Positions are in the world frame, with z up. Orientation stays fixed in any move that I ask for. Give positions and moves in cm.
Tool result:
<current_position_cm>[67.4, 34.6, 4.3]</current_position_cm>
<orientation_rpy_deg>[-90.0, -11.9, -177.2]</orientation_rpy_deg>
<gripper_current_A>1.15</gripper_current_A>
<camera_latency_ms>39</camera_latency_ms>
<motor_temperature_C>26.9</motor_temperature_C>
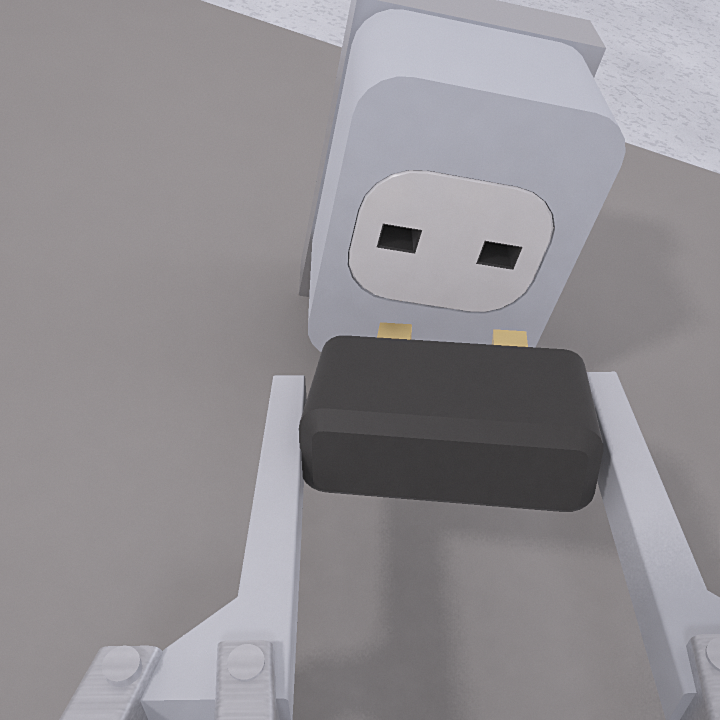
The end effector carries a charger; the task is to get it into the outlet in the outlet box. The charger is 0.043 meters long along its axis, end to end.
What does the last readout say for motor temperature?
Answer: 26.9 C
